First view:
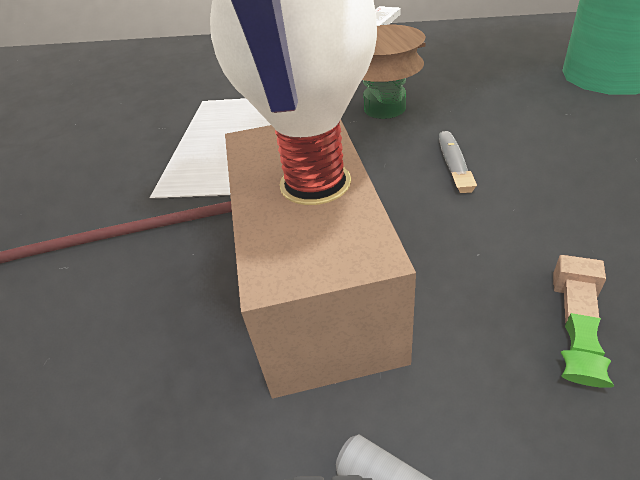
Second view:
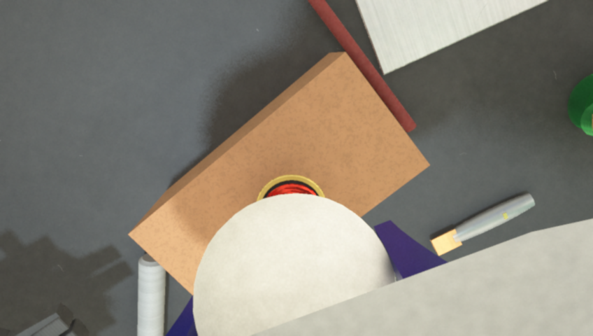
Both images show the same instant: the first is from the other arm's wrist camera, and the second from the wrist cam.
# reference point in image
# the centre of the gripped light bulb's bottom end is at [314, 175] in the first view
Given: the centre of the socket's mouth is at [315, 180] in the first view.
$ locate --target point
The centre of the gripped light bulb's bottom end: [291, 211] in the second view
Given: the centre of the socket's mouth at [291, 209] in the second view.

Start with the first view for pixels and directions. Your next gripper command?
It's lined up and straight, so guide it straight in.
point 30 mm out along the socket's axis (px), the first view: [306, 116]
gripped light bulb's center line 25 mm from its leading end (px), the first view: [307, 121]
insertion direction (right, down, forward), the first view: [0.09, 0.73, 0.68]
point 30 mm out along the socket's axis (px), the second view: [292, 241]
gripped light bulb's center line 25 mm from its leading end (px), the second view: [293, 238]
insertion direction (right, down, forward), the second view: [-0.03, -0.29, 0.96]
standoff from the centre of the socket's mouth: 0.0025 m
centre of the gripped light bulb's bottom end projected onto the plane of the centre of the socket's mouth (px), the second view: [291, 209]
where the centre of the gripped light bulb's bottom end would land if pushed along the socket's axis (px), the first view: [314, 180]
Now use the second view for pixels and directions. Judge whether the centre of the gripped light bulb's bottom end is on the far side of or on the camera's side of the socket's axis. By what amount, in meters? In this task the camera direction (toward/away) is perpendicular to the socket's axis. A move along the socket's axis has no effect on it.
camera's side, 0.0001 m
